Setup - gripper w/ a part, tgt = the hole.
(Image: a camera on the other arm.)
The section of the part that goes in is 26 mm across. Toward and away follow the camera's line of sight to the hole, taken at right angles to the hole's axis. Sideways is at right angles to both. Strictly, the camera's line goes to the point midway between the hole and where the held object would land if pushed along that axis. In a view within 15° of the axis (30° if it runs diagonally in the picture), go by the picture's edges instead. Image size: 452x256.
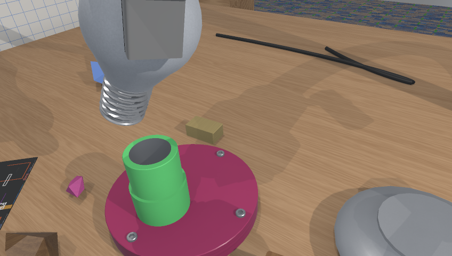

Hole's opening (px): (150, 150)
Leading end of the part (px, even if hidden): (122, 110)
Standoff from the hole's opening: 32.6 mm
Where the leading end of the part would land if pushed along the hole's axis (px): (134, 154)
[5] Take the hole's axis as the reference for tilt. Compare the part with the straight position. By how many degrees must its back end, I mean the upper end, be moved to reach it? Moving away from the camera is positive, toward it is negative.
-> +17°
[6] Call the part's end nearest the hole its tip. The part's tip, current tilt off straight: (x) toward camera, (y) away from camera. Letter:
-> y
